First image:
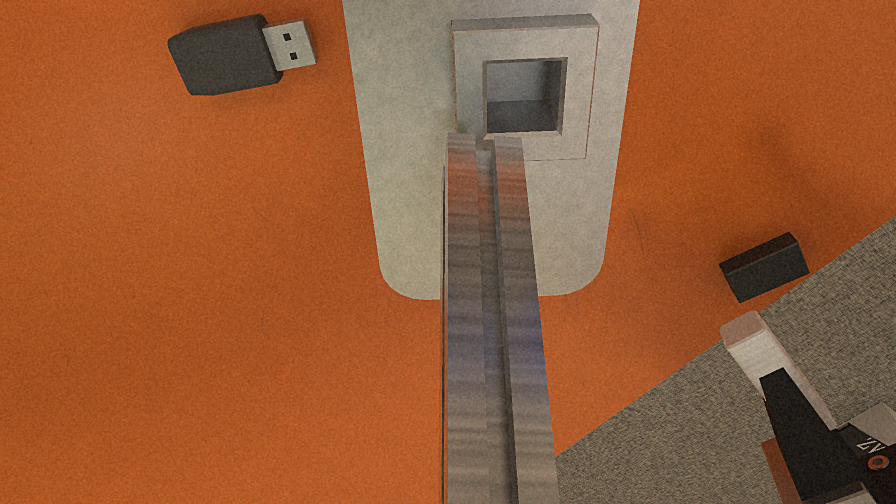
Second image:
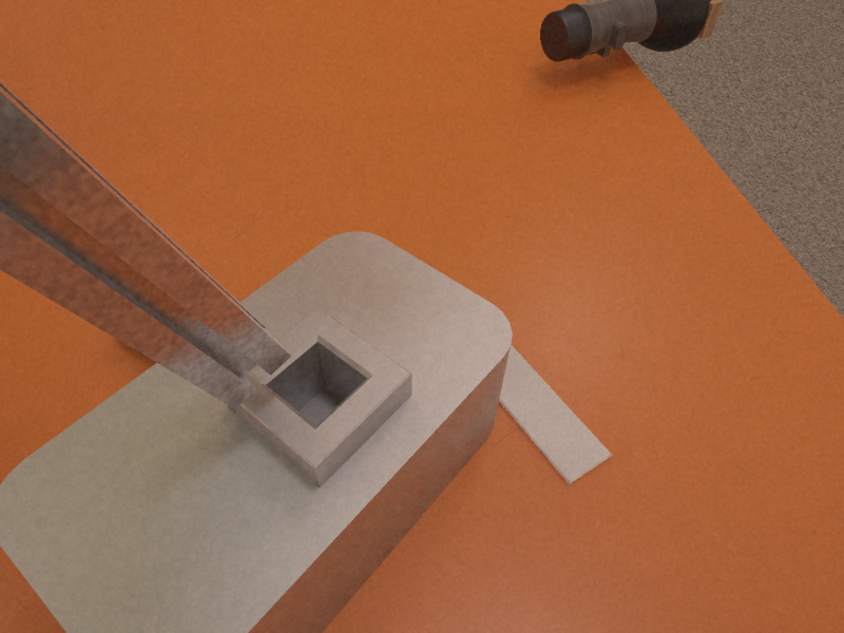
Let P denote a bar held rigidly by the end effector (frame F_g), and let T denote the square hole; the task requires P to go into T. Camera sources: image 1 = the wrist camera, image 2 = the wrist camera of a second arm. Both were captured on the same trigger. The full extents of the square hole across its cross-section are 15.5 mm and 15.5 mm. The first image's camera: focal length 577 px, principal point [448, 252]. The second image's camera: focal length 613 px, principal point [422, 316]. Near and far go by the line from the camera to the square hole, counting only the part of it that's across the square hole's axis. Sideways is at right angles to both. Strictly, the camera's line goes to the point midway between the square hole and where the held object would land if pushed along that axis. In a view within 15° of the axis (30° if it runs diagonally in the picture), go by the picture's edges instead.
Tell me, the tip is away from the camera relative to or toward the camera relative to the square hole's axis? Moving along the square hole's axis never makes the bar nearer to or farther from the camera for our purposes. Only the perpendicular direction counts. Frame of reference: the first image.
away
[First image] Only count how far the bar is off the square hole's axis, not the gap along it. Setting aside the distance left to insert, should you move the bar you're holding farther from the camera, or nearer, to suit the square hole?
Nearer
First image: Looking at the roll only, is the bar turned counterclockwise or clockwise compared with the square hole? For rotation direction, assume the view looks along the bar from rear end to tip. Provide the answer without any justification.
clockwise
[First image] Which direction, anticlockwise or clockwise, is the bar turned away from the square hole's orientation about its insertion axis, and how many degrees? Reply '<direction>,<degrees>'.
clockwise,8
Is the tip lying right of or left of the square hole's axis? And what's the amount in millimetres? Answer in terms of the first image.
11.5 mm left
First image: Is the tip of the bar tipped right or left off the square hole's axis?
right
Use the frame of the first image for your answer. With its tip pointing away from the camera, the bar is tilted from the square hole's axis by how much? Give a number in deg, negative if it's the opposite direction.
-19
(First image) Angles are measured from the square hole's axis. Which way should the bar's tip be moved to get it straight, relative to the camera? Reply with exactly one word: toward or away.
away
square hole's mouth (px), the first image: [523, 100]
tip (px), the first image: [479, 161]
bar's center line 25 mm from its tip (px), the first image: [483, 258]
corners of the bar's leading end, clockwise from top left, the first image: [447, 132], [521, 137], [507, 187], [441, 182]
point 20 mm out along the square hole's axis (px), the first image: [535, 139]
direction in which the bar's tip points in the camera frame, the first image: [0.00, -0.82, 0.58]
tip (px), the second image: [243, 358]
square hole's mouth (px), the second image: [316, 378]
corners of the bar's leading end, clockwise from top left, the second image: [196, 361], [250, 311], [291, 356], [234, 409]
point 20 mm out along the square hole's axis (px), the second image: [304, 320]
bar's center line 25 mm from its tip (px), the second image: [173, 305]
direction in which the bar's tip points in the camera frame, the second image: [0.21, 0.42, 0.89]
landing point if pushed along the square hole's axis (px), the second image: [251, 382]
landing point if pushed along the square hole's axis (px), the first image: [477, 143]
